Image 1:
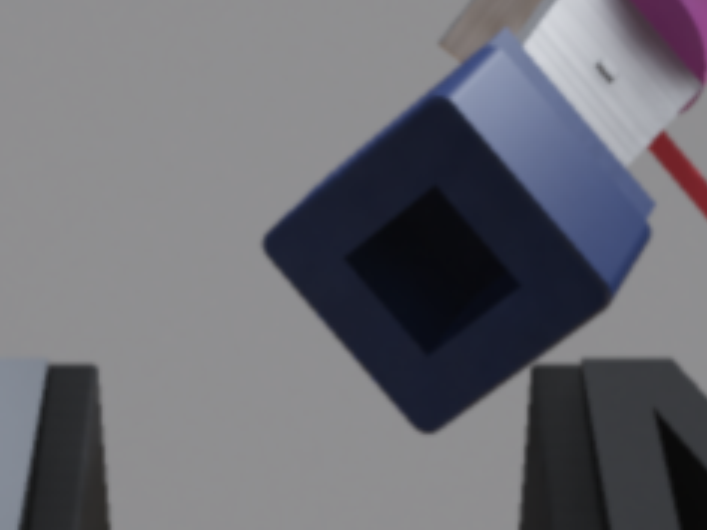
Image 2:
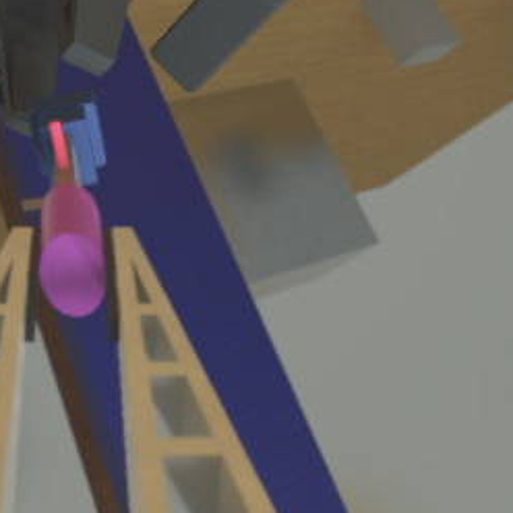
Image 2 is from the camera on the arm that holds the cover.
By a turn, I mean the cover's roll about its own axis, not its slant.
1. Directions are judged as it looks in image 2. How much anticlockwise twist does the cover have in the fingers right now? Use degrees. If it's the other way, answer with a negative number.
11

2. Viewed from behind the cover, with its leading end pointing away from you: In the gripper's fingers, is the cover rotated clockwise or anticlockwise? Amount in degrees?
Anticlockwise, 11°

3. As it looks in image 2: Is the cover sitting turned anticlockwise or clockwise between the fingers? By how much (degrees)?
Anticlockwise, 11°

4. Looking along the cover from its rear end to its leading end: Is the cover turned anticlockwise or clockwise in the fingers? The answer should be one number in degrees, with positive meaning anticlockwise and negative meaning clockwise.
11
